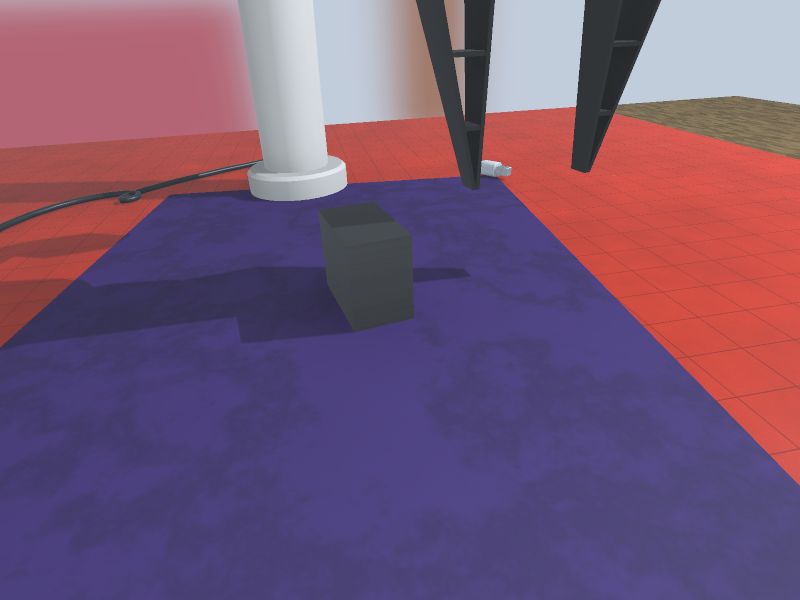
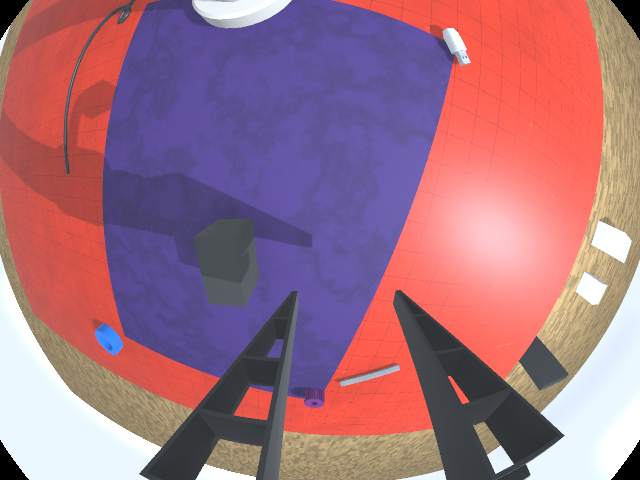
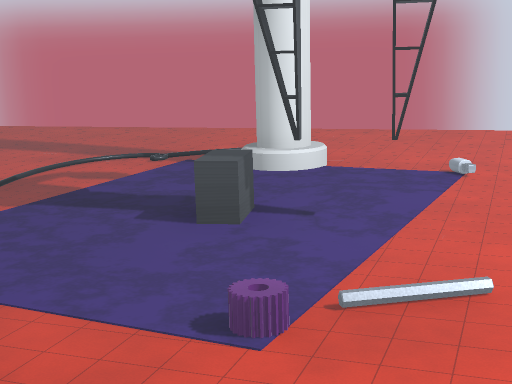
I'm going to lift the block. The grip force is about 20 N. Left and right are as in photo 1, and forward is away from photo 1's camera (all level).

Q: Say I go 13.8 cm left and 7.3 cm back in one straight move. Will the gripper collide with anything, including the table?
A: No.
